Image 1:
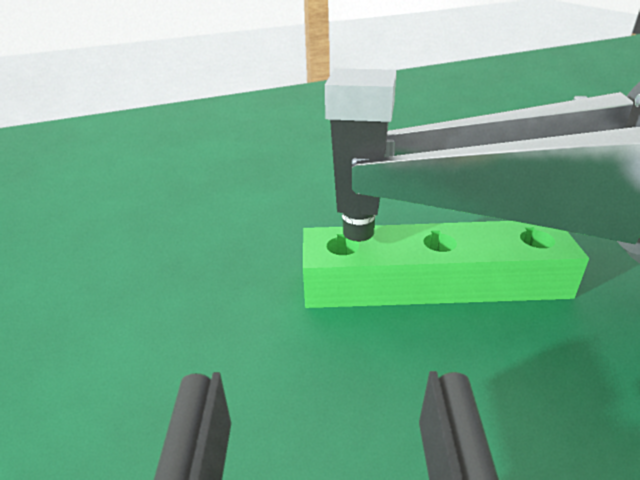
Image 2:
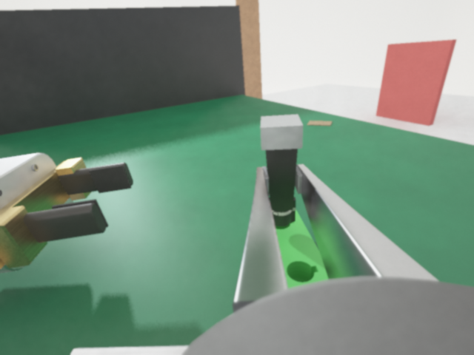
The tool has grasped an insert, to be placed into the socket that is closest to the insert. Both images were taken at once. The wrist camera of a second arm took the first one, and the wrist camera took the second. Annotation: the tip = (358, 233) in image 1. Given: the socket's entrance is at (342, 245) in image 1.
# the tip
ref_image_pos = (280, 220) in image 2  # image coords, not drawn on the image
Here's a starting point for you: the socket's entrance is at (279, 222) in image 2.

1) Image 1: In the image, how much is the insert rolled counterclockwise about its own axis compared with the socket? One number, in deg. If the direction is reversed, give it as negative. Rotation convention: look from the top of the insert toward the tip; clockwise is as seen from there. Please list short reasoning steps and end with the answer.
Across its tip, its midline runs from (343, 232) to (373, 234)
Matched to the socket, that would run from (343, 233) to (373, 232)
So it's rolled about 12° clockwise
Answer: -12
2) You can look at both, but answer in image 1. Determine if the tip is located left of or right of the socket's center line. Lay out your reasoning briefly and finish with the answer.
Tip at (358, 233), socket at (342, 245)
Gap along the axis ≈ 7.4 mm
Pushed straight in, it lands at (358, 246)
Its miss has a component of 15.5 px right
Scale that way ≈ 2.17 px/mm
Offset = 15.5 / 2.17 = 7.1 mm
Answer: Right
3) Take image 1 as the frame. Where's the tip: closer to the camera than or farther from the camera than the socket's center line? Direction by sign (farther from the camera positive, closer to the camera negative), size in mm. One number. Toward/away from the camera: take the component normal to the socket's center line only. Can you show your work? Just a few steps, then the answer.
Image 1: tip at (358, 233), socket at (342, 245)
Image 2: tip at (280, 220), socket at (279, 222)
Let g be the gap along the axis, d the offset away from image 1's camera, and s the offset to the right in image 1
s ≈ 7.1 mm
In image 1 it looks 5.7 mm out along the axis: 0.82 g + 0.58 d - 0.01 s = 5.7
In image 2 it looks 0.7 mm across the axis (right is positive): 0.99 d + 0.17 s = 0.7
Solving: g = 7.4 mm, d = -0.5 mm
Answer: -0.5
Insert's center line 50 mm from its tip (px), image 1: (360, 127)
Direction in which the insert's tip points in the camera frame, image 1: [0.03, 0.82, 0.57]
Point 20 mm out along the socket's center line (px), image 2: (279, 199)
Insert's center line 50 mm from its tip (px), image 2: (280, 152)
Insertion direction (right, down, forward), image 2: [0.08, 0.89, 0.45]
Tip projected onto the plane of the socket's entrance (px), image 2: (280, 229)
